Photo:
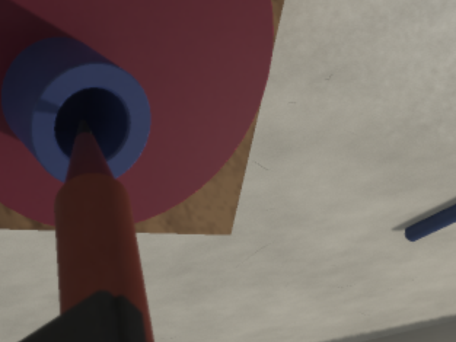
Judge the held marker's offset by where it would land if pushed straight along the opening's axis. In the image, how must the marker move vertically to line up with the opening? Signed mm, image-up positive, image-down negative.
-2.3 mm

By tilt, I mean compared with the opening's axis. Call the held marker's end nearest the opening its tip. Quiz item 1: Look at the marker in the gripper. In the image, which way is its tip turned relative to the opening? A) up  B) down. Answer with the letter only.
A

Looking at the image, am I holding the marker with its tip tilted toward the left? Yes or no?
No

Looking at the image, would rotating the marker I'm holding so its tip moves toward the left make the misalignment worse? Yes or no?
No

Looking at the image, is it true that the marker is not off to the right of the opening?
Yes

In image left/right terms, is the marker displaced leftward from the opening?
Yes
